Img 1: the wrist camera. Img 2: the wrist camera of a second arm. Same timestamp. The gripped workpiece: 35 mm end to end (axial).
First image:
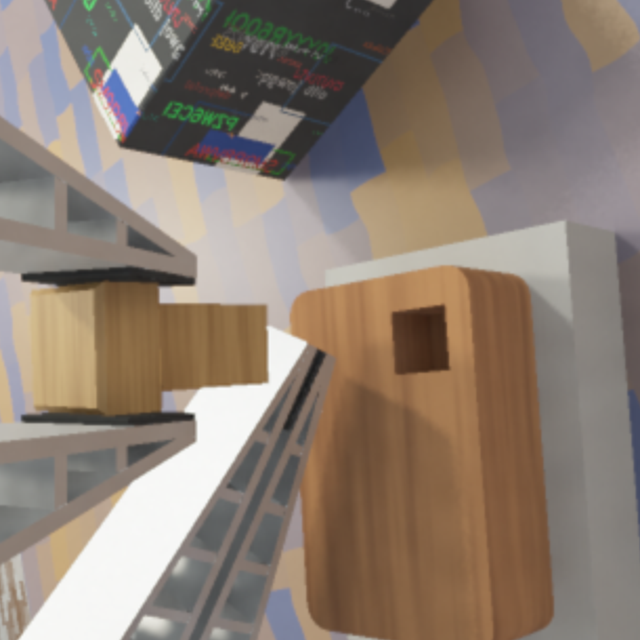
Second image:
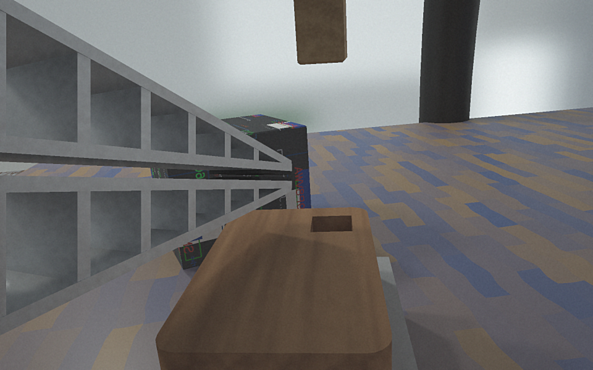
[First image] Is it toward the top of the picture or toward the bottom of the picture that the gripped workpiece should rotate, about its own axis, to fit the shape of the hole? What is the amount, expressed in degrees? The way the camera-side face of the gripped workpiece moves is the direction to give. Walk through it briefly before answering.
Across its tip, its midline runs from [242, 310] to [244, 379]
Matched to the hole, that would run from [240, 310] to [246, 379]
So it's rolled about 5° toward the bottom of the picture
Final answer: Up, 5°
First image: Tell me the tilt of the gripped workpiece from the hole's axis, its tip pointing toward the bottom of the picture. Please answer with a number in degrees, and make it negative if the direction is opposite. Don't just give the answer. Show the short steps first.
Tip at [243, 345]
30 mm back along its center line: [89, 349]
If it were straight, that would be at [89, 341]
The difference has a component of 7.6 px toward the bottom of the picture
At about 7.23 px/mm, that's 7.6 / 7.23 = 1.1 mm
Its tail end leans asin(1.1 / 30) = 2° that way, so its tip points toward the top of the picture
Final answer: -2
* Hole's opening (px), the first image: [419, 340]
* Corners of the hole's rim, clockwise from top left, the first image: [391, 312], [445, 303], [449, 370], [395, 375]
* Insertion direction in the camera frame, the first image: [0.74, 0.00, 0.67]
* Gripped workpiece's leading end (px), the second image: [323, 62]
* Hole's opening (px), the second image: [331, 223]
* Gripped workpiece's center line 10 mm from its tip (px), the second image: [321, 23]
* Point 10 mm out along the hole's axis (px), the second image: [330, 192]
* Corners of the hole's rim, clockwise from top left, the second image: [312, 216], [351, 215], [353, 231], [310, 232]
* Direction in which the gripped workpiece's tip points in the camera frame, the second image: [0.07, 0.94, 0.33]
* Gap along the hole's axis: 48.2 mm
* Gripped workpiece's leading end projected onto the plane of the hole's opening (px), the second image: [330, 225]
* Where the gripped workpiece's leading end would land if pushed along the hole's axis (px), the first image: [418, 348]
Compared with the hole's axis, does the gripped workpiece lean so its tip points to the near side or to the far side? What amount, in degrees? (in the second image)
Far side, 2°
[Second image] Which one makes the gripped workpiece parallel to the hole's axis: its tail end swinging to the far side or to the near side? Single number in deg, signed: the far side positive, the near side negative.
2
